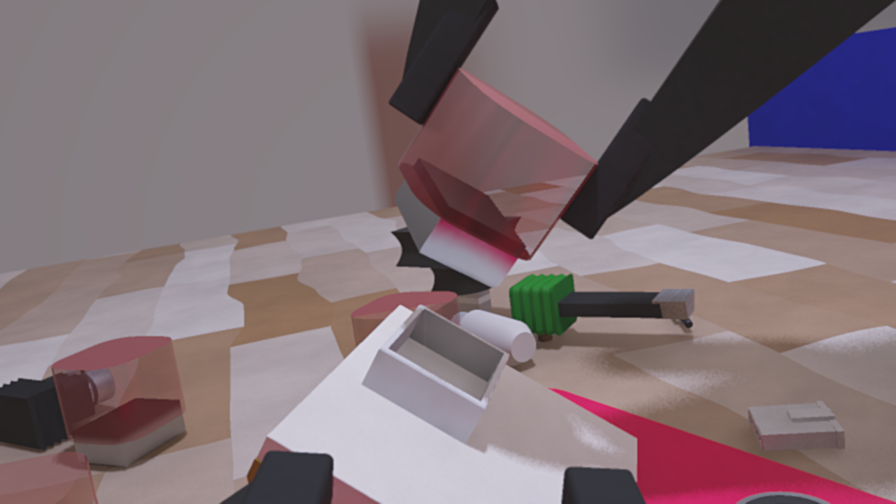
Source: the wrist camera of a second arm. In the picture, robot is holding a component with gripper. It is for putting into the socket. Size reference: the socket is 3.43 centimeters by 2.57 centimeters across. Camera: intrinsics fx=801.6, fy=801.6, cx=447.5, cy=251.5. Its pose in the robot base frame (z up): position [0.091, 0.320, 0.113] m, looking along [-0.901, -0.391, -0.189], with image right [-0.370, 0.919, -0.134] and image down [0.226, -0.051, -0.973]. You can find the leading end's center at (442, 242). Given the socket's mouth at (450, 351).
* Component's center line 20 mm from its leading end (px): (485, 177)
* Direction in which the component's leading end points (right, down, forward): [-0.54, 0.80, 0.26]
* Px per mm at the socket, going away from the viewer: 1.5
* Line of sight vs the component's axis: 75°
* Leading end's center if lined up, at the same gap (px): (493, 270)
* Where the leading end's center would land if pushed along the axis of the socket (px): (400, 324)
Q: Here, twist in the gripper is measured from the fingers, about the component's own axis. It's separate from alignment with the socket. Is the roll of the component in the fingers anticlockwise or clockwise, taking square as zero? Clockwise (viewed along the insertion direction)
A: Anticlockwise
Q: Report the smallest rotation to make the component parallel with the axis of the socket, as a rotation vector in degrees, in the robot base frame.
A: [6, 3, -1]
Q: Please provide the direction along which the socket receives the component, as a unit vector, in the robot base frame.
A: [0.09, -0.56, -0.82]
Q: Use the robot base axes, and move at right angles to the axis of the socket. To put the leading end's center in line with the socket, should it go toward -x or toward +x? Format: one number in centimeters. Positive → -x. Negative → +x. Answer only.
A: 0.28
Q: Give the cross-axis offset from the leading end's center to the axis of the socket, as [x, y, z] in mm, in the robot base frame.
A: [-2.8, 11.8, -8.3]
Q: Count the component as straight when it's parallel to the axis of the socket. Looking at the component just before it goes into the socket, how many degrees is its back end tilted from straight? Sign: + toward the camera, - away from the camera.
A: -2°
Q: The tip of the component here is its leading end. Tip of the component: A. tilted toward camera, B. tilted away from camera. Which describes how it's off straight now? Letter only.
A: A
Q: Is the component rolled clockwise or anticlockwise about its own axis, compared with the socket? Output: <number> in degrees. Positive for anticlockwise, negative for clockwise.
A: 31
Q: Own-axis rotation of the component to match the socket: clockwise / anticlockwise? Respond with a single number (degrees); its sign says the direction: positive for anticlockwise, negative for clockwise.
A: -31
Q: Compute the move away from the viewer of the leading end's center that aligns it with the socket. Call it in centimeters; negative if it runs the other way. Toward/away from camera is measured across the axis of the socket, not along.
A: -0.01
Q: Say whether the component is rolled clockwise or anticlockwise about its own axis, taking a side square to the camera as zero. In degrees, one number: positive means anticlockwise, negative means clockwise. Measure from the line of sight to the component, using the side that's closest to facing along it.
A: 26
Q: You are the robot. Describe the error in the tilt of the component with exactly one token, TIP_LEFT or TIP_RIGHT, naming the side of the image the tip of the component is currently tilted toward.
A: TIP_LEFT
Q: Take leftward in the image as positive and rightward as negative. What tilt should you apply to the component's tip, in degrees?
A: -6°
